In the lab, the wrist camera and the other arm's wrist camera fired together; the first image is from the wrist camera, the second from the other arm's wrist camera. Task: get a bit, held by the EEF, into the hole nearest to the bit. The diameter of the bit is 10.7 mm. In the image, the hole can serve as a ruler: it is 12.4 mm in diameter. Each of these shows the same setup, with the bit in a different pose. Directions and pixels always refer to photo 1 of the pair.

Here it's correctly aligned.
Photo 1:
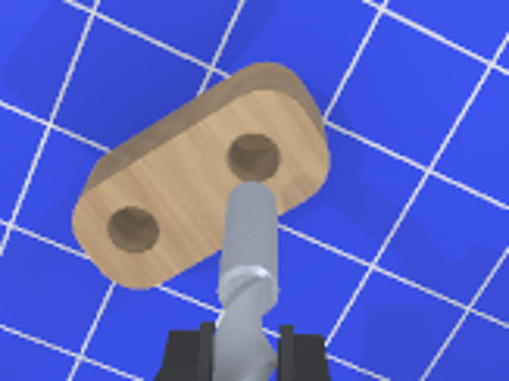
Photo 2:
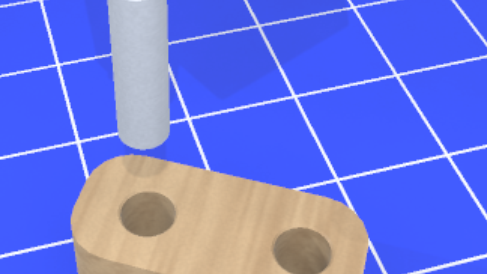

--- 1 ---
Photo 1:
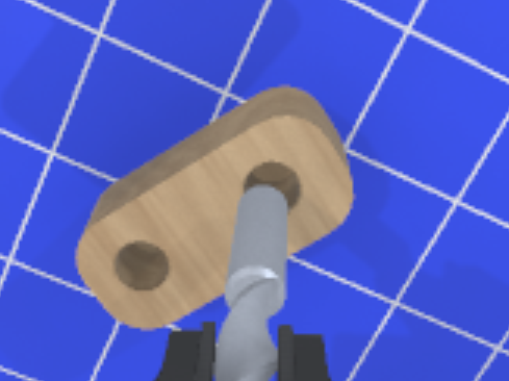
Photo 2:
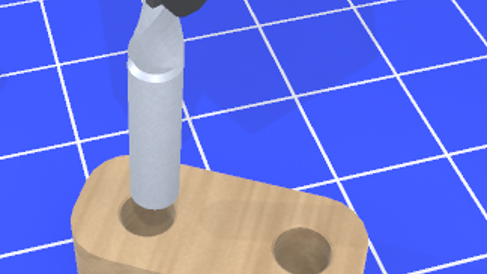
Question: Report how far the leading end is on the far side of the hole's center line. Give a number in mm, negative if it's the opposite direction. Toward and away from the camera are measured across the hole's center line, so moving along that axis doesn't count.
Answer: 0.6
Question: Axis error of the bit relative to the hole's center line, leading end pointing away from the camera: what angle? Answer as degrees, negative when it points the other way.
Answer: -1
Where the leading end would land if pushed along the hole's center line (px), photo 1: [263, 193]
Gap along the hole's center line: 8.4 mm

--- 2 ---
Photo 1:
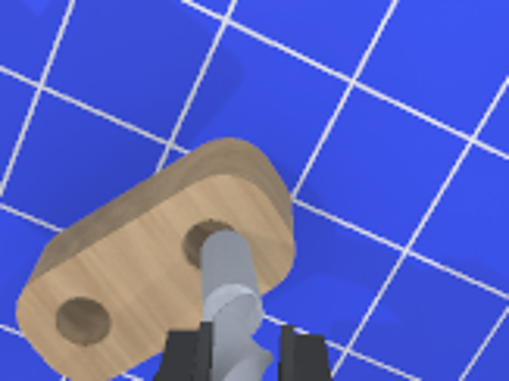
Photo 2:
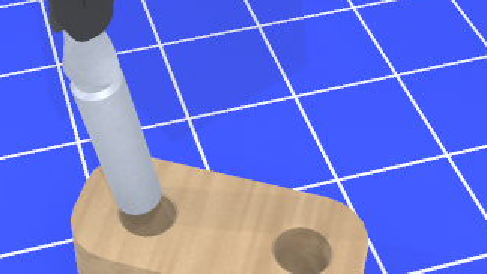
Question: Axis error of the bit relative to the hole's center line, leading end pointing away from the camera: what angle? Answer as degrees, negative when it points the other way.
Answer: 10
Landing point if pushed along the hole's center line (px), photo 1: [225, 248]
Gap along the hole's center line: 2.3 mm

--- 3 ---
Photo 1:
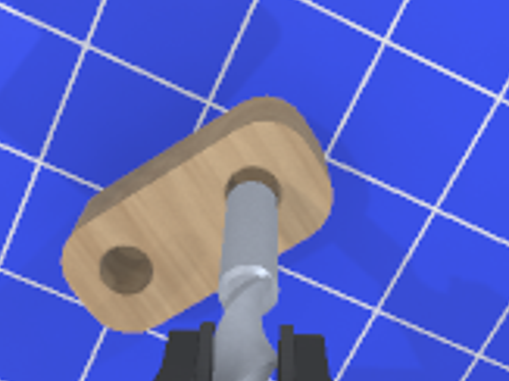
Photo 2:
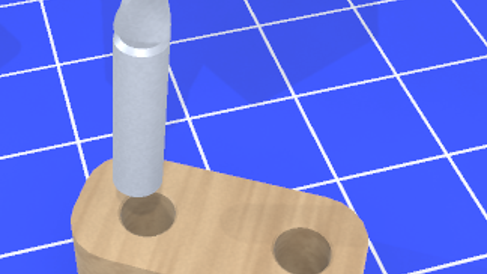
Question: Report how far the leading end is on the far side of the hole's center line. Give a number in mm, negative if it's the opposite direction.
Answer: -2.4
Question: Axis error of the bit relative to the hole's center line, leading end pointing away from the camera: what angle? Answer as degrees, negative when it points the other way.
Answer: -4
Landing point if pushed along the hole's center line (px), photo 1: [252, 184]
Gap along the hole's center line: 13.0 mm
